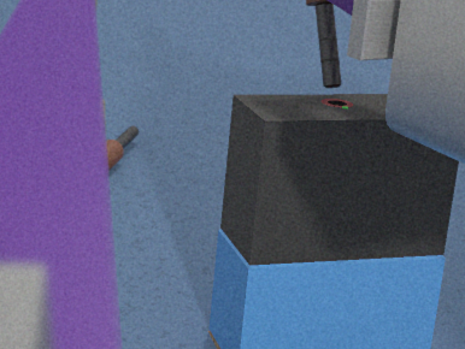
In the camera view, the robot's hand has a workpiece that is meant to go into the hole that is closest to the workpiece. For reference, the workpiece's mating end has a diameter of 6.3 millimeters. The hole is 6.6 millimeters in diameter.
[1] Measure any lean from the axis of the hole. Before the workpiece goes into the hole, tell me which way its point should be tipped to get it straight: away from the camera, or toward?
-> Away
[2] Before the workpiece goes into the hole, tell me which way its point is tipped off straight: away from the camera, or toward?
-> Toward
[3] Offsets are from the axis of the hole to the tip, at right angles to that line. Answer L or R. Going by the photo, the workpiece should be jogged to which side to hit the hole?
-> R
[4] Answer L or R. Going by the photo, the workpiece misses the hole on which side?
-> L
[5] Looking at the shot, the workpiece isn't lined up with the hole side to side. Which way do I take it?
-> Right
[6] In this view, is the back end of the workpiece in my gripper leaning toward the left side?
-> Yes
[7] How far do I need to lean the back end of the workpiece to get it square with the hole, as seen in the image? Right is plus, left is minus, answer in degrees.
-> 13°
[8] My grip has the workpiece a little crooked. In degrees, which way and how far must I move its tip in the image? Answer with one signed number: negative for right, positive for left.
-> 13°
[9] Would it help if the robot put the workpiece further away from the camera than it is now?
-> No
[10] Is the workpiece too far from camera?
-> Yes
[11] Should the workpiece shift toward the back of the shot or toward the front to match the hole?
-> Toward the front
